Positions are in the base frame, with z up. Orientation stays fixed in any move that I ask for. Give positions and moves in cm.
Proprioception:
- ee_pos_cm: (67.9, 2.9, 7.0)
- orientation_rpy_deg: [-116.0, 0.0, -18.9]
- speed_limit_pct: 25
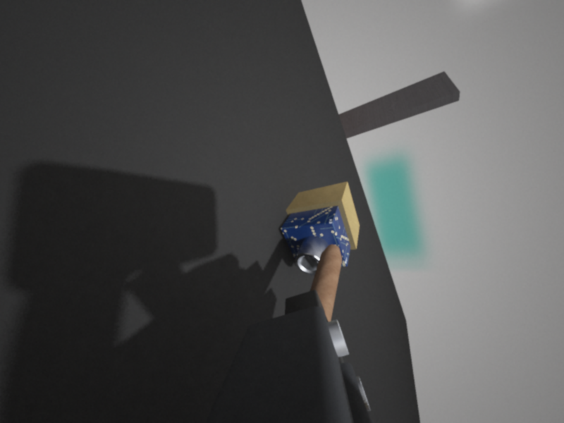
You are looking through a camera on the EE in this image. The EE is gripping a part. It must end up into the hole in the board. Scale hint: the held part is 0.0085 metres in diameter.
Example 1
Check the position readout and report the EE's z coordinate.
7.0
